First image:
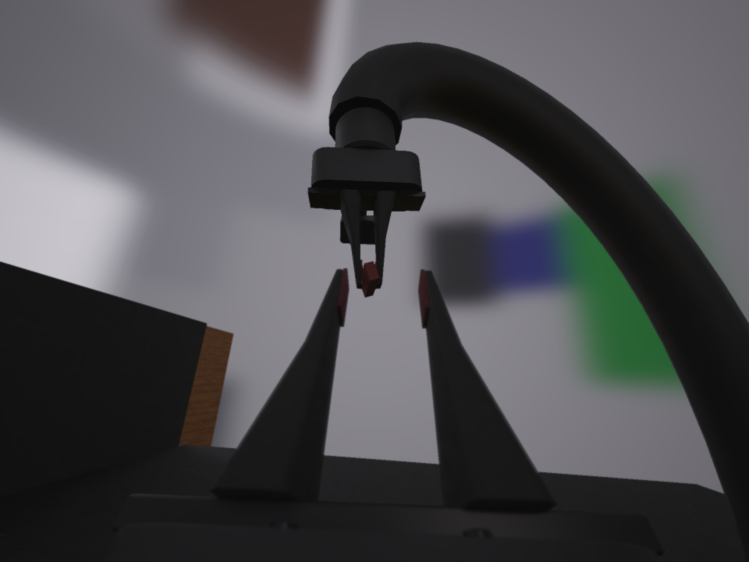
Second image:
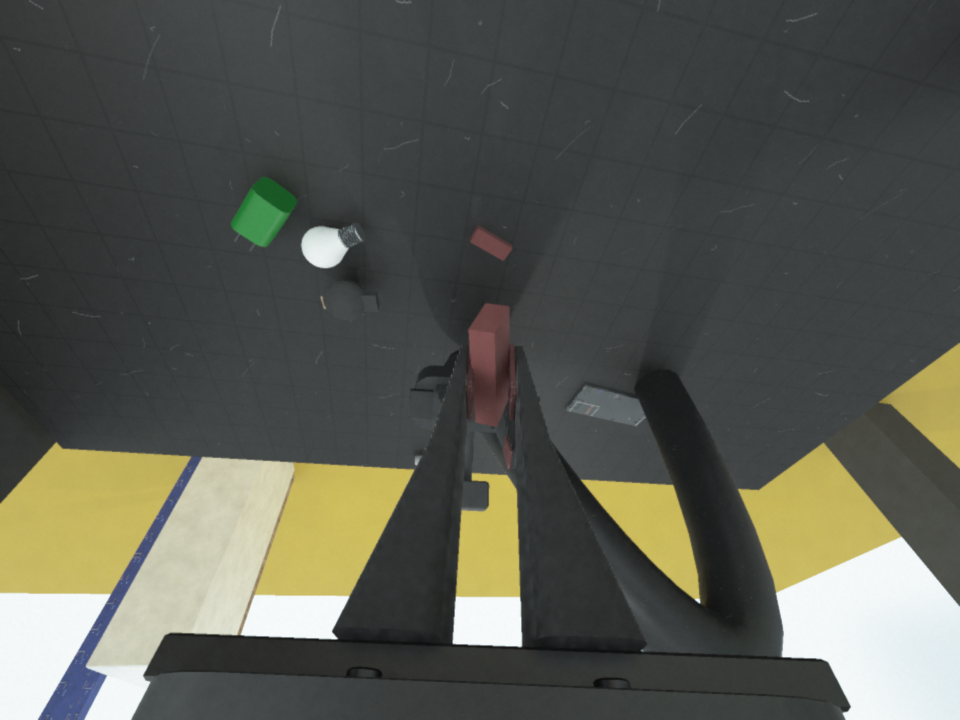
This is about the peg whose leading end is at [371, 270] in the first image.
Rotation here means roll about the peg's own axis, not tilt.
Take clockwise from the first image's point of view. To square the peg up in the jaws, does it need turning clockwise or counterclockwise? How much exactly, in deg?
Clockwise, 17.2°
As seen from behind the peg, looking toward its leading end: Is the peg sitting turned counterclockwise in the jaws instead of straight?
No
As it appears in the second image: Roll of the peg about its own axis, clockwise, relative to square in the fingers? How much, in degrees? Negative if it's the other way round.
17.2
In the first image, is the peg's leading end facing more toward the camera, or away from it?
Toward
